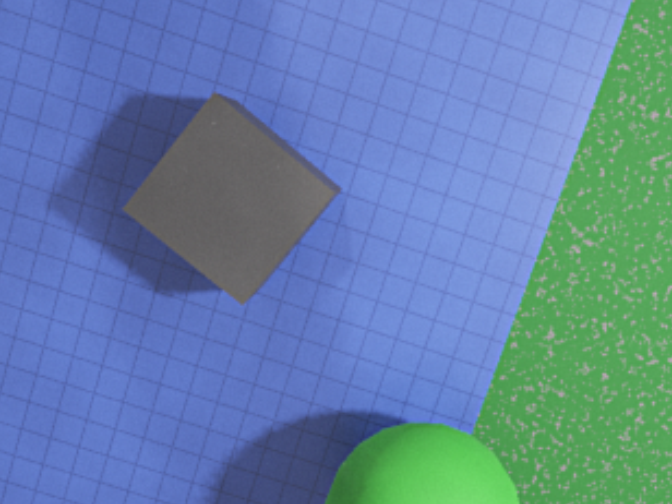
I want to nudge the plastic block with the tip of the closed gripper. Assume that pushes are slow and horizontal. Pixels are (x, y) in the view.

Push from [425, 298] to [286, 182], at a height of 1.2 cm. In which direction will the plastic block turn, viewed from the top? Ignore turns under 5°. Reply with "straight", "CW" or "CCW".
CCW
